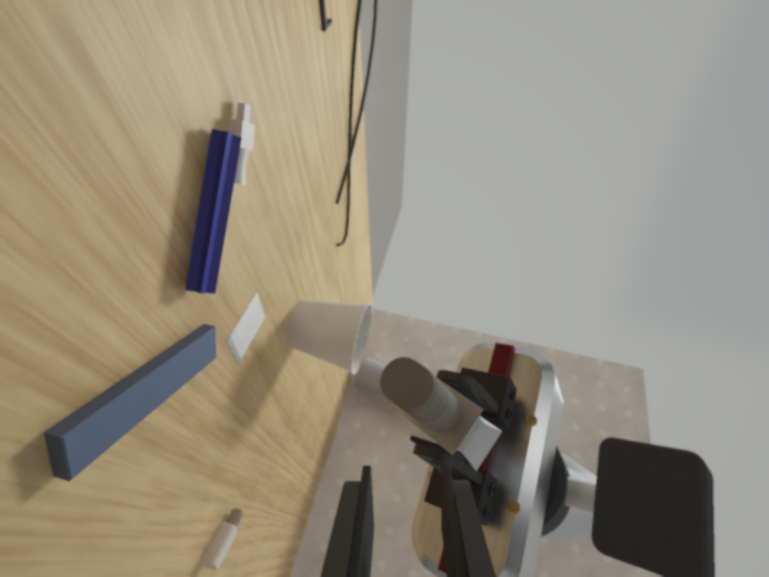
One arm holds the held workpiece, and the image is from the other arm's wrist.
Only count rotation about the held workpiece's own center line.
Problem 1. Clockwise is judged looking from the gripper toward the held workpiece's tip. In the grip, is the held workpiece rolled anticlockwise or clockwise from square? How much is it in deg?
Anticlockwise, 20 degrees

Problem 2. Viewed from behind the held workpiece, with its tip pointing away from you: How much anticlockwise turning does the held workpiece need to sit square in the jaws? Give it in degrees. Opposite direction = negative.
-20
